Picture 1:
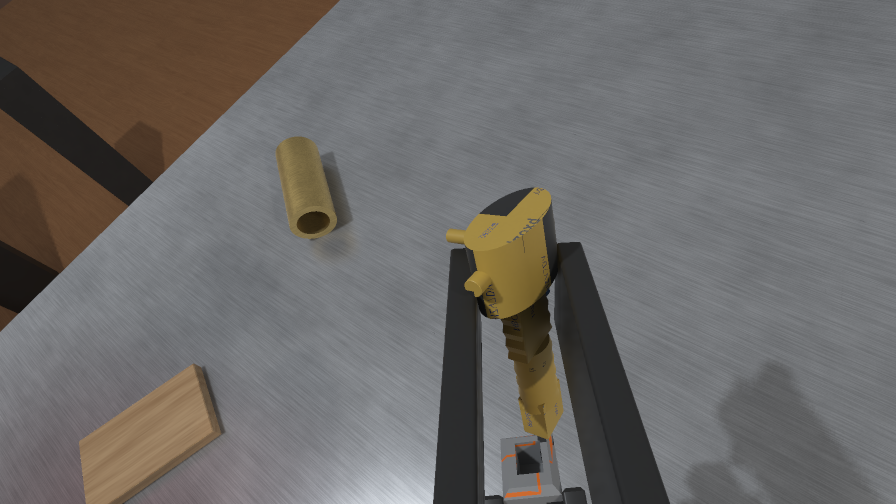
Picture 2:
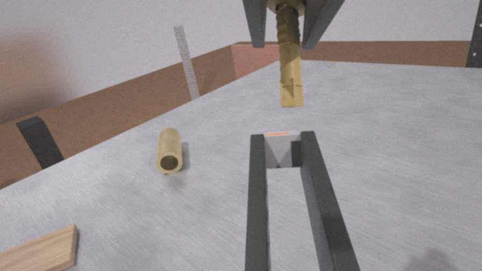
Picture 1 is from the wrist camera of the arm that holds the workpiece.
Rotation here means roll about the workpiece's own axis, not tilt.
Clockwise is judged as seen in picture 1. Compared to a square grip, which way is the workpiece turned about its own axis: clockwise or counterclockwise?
clockwise

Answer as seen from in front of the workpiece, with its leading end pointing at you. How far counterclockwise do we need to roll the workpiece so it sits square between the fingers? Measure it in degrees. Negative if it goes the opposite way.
-31

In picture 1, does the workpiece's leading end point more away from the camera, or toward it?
away
